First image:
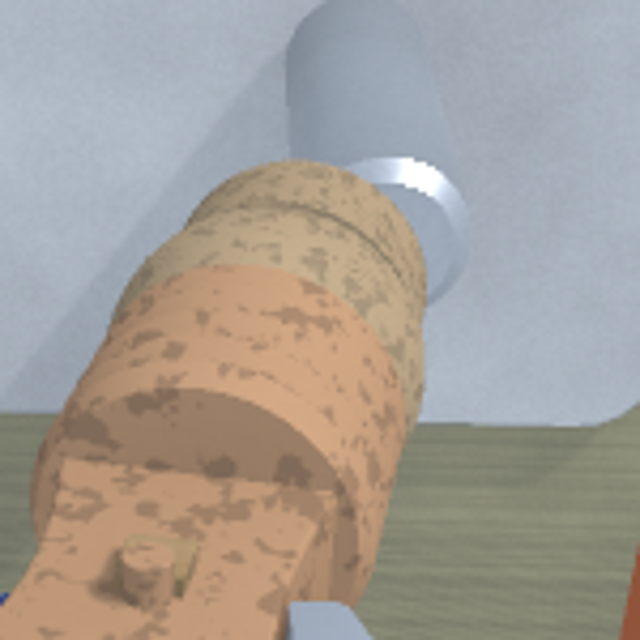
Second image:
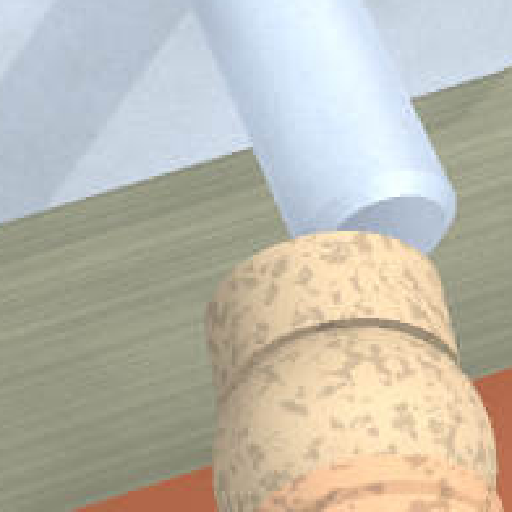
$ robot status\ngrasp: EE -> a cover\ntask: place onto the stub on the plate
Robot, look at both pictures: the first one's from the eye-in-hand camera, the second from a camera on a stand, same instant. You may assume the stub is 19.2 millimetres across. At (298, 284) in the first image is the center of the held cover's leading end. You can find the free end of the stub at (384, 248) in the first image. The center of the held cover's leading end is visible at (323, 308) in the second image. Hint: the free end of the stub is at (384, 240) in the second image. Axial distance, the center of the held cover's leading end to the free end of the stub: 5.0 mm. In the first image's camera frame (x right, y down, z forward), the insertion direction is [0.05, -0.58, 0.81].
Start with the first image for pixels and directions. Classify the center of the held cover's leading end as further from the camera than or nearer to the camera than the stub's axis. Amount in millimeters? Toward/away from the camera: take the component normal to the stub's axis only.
Further, 0.5 mm
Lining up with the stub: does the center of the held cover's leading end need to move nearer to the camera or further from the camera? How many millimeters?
Nearer, 0.5 mm
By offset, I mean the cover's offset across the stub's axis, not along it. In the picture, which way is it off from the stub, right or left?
left
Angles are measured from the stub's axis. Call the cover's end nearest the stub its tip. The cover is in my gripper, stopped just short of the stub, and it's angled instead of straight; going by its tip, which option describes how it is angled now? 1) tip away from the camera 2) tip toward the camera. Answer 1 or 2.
1
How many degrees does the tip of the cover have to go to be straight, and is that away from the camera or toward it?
5°, toward the camera
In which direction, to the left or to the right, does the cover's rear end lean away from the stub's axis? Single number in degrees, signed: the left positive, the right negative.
+10
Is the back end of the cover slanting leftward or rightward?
It slants leftward.
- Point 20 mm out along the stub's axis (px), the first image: (397, 334)
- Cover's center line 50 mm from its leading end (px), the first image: (204, 512)
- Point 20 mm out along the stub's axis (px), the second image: (446, 376)
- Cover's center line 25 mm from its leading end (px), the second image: (359, 488)
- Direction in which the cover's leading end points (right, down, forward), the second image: [-0.17, -0.69, 0.70]
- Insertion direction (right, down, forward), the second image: [-0.35, -0.69, 0.64]
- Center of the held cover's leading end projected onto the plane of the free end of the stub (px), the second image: (309, 274)
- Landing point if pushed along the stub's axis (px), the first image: (297, 264)
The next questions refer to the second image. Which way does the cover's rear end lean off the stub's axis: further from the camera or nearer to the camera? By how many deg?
Nearer, 5 deg
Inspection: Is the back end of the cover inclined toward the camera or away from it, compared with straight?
The back end is inclined 5° toward the camera.
